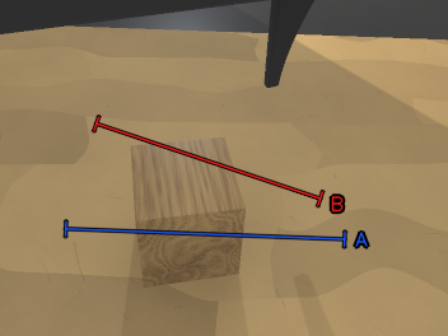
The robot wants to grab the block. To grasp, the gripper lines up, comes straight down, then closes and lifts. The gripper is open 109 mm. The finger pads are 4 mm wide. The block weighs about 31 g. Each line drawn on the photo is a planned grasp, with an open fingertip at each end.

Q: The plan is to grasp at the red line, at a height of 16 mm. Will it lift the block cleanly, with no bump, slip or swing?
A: No
